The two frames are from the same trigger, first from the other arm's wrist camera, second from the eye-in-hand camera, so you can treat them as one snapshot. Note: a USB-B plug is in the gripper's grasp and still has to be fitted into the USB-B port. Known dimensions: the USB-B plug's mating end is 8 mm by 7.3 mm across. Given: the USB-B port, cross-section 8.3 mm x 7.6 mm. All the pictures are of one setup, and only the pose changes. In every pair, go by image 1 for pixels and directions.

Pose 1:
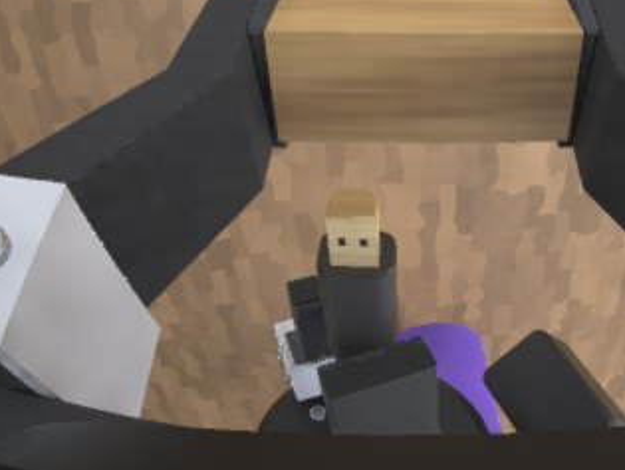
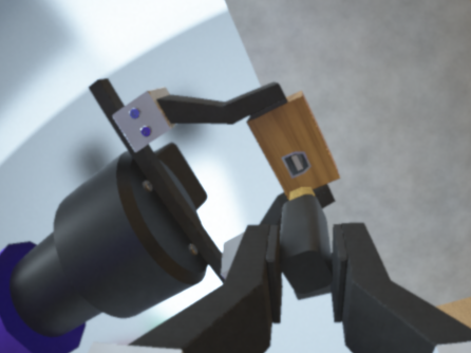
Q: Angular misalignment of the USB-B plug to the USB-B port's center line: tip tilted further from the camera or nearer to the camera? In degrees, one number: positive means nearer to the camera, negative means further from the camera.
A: 0

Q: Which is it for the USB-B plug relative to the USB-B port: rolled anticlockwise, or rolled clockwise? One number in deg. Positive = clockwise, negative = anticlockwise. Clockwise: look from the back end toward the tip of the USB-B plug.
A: 0
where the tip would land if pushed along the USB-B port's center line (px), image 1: (344, 98)

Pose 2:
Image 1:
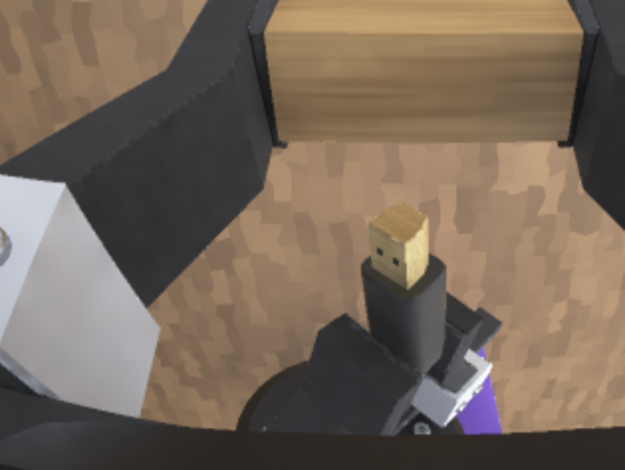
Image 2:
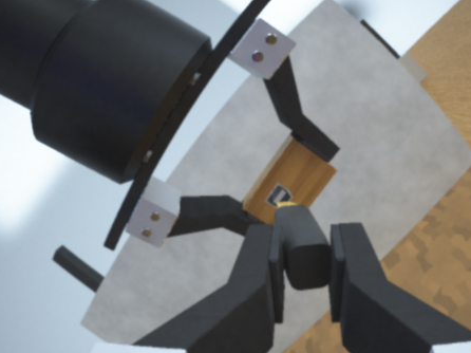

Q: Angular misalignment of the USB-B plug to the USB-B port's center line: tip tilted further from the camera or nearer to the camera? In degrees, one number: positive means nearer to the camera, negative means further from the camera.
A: 2

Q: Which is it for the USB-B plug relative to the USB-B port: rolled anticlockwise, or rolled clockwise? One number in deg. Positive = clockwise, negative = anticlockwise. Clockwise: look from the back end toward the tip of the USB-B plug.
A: -39
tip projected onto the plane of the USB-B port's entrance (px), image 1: (398, 100)

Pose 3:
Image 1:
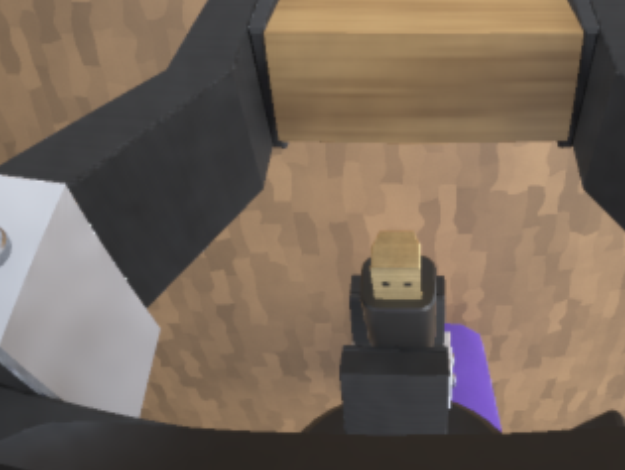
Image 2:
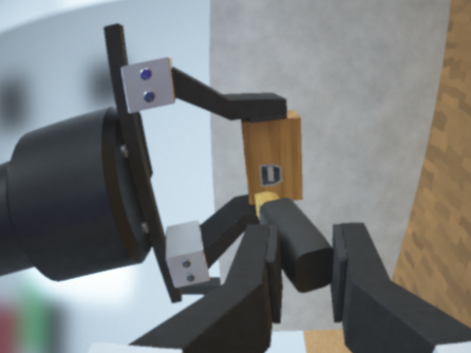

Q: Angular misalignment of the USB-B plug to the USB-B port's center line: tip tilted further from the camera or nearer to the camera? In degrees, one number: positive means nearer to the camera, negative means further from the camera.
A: 13

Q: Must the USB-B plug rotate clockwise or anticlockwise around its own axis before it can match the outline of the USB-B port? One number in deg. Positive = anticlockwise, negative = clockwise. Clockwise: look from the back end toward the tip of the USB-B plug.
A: 0
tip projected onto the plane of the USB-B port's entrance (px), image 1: (391, 115)

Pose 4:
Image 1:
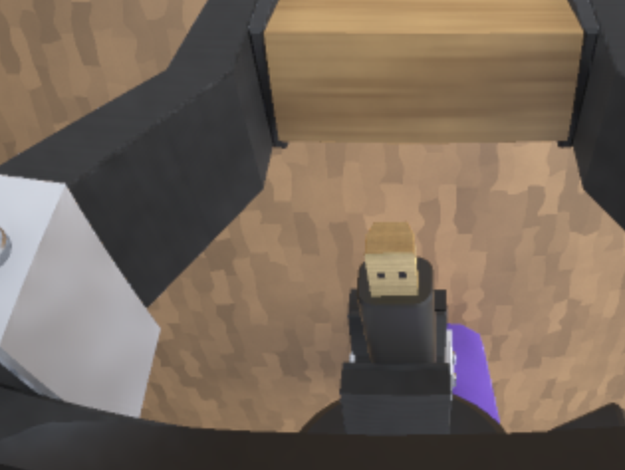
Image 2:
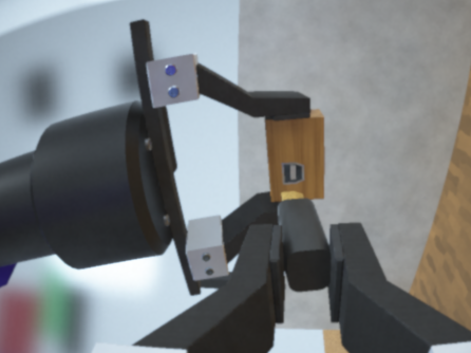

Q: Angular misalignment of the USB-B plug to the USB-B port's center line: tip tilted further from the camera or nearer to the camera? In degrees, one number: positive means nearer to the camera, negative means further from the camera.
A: 3

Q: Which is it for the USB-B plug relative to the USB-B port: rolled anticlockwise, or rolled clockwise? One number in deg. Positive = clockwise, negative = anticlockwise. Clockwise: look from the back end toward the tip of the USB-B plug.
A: 0
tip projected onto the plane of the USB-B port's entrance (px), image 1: (384, 106)
